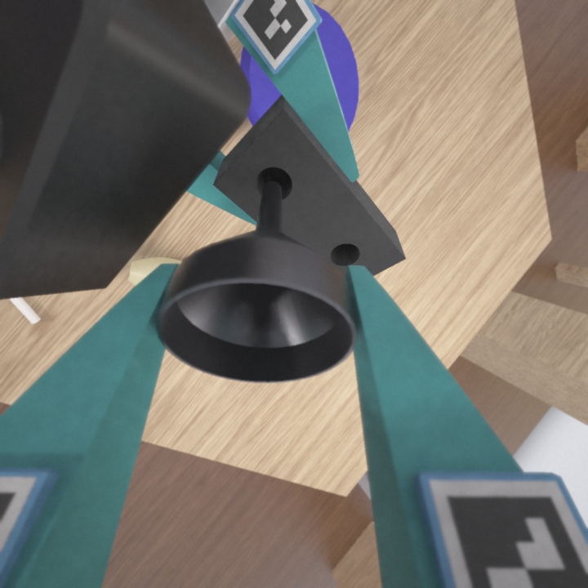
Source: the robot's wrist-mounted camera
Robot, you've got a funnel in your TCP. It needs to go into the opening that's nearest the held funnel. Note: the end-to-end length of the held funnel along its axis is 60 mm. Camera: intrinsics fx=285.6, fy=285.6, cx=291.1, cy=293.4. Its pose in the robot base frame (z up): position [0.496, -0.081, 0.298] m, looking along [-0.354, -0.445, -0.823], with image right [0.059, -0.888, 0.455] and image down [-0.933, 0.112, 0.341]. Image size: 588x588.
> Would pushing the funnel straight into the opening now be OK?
Yes. It's lined up and straight, so push it straight in.

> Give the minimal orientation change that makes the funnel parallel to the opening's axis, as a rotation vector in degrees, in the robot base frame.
[-1, 1, -1]

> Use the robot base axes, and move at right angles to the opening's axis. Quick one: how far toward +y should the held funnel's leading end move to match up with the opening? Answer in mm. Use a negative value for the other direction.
-0.3

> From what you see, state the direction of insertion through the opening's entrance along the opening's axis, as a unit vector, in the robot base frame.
[0.47, -0.39, -0.79]

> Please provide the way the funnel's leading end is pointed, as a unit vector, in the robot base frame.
[0.49, -0.38, -0.79]
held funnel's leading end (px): [272, 190]
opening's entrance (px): [274, 185]
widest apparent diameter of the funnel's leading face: 19 px
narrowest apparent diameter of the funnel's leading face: 17 px
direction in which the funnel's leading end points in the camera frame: [0.01, -0.77, 0.64]
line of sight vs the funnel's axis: 31°
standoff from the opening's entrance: 2.4 mm
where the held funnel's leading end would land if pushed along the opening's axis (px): [272, 186]
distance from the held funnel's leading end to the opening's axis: 0.7 mm
